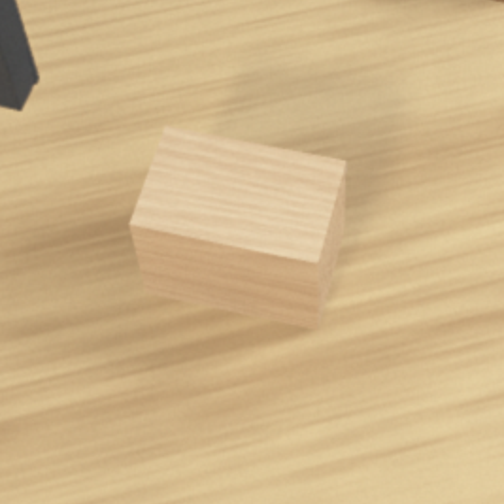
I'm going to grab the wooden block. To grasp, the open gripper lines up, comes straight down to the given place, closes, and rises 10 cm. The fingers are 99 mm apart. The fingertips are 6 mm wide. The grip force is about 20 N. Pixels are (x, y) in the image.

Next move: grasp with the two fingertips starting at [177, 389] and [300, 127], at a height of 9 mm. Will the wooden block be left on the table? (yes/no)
no
